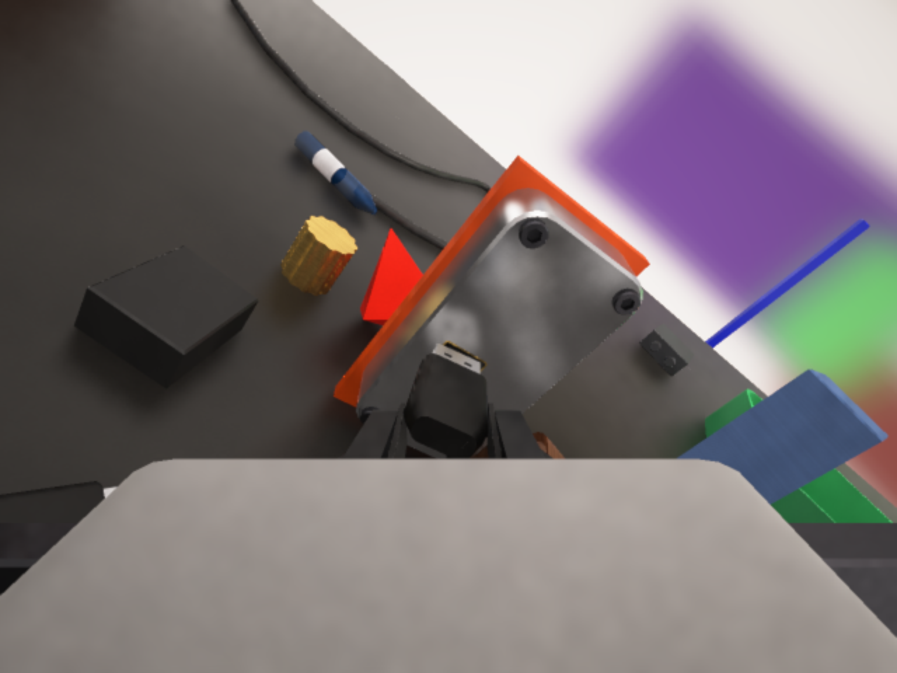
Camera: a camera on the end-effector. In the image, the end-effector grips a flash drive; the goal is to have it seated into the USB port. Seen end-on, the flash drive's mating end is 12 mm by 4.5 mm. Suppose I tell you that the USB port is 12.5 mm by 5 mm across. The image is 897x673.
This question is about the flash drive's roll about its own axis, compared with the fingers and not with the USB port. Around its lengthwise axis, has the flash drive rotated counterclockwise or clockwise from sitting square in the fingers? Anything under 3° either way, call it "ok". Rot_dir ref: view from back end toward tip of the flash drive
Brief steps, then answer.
Across its tip, its midline runs from [433, 350] to [476, 369]
Square in the fingers, that would run from [431, 359] to [478, 360]
So it's rolled about 25° clockwise
=> clockwise
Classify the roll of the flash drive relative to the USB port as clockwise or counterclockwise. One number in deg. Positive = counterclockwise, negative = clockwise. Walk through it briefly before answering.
Across its tip, its midline runs from [433, 350] to [476, 369]
Matched to the USB port, that would run from [436, 346] to [474, 373]
So it's rolled about 11° counterclockwise
=> 11
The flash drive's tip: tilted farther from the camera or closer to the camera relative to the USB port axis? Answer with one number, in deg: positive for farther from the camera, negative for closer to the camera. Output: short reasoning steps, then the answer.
Tip at [455, 360]
30 mm back along its center line: [447, 410]
If it were straight, that would be at [458, 451]
The difference has a component of 34.6 px closer to the camera
At about 3.48 px/mm, that's 34.6 / 3.48 = 9.9 mm
Its back end leans asin(9.9 / 30) = 19° that way, so its tip points farther from the camera
=> 19
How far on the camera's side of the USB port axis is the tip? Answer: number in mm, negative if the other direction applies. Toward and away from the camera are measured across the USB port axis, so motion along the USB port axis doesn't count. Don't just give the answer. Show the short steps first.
Tip at [455, 360], USB port at [461, 359]
Gap along the axis ≈ 1.8 mm
Pushed straight in, it lands at [454, 355]
Its miss has a component of 3.9 px closer to the camera
Scale that way ≈ 3.06 px/mm
Offset = 3.9 / 3.06 = 1.3 mm
=> 1.3
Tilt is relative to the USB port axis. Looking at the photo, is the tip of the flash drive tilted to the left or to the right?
To the right.
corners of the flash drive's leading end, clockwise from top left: [437, 342], [480, 362], [472, 377], [430, 357]
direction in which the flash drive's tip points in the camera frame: [0.05, -0.30, 0.95]
